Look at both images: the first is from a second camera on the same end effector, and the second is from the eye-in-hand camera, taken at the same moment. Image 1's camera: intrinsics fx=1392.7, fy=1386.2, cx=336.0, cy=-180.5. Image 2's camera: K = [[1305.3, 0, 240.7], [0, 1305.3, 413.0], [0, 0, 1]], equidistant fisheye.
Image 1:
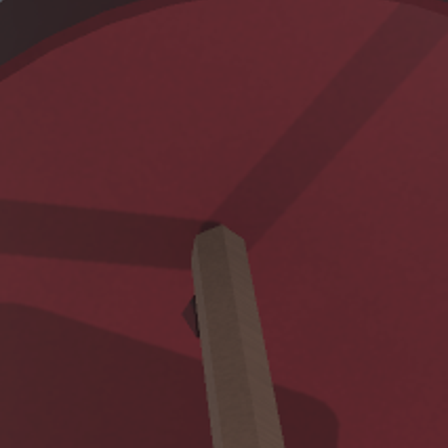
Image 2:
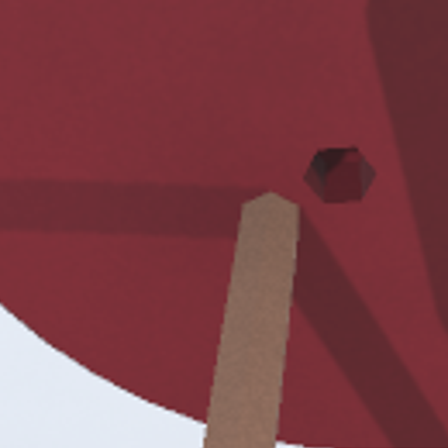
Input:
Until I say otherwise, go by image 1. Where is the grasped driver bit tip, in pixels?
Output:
(217, 248)

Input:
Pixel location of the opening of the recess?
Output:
(213, 312)

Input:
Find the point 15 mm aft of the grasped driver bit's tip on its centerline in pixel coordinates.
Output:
(230, 335)

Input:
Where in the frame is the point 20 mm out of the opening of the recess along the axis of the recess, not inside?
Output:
(225, 445)

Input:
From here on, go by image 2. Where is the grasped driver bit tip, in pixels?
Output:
(271, 216)

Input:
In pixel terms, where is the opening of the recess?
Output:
(339, 175)

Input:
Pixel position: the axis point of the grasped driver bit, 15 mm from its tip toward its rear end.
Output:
(256, 321)

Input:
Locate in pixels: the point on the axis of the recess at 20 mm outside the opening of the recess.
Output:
(338, 321)

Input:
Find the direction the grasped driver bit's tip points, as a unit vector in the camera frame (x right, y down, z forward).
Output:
[0.09, -0.67, 0.73]

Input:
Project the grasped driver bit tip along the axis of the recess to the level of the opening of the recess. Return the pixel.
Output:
(271, 214)

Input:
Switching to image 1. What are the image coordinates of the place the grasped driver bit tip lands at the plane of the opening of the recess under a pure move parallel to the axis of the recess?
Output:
(217, 247)

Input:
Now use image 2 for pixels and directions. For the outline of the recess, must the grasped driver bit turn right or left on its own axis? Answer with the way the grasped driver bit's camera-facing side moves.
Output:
Right

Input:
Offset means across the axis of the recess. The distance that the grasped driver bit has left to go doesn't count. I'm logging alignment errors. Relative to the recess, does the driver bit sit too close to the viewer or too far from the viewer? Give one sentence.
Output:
It sits too far from the viewer.

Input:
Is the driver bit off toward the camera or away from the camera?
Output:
away from the camera

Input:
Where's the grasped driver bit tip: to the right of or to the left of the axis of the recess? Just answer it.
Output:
Left

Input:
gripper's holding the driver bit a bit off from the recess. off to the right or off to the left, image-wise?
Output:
to the left
